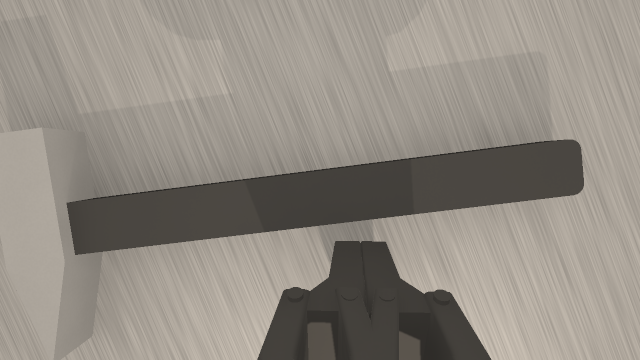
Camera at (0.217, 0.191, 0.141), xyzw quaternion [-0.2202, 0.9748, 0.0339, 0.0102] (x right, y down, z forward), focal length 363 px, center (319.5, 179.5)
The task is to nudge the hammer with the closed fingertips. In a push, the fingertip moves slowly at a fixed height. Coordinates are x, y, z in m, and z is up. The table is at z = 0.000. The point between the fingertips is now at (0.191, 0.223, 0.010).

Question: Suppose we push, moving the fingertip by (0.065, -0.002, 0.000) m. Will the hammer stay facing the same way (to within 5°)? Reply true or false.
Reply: false
